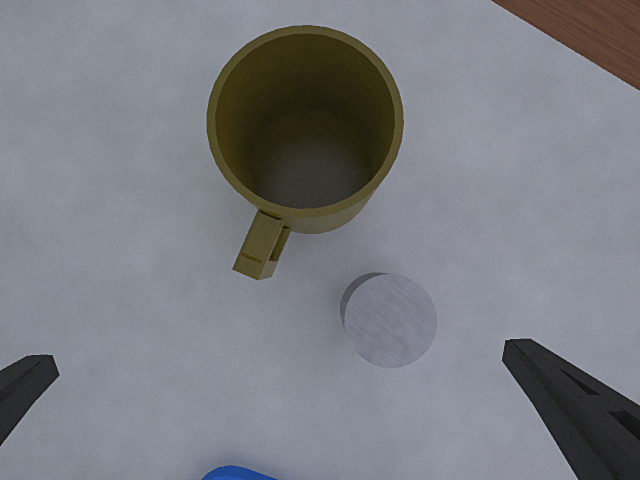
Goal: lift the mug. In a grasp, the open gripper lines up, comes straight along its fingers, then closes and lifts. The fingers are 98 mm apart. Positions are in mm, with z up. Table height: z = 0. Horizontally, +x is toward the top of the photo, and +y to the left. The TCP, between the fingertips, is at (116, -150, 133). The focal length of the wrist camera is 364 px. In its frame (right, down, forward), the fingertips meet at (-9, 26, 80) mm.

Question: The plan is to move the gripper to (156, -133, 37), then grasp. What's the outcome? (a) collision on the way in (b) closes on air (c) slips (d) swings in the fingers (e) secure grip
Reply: e
